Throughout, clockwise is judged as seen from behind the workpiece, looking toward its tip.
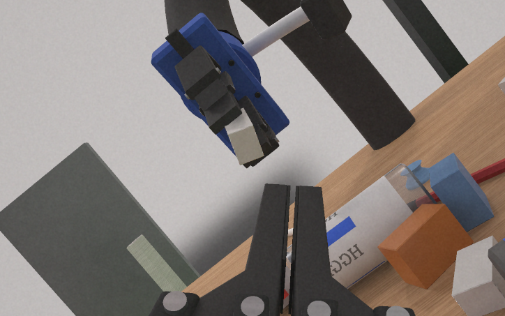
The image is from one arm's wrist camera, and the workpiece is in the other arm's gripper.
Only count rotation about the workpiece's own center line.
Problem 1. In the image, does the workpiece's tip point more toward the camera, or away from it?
Toward

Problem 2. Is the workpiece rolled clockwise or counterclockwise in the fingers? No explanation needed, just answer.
Counterclockwise
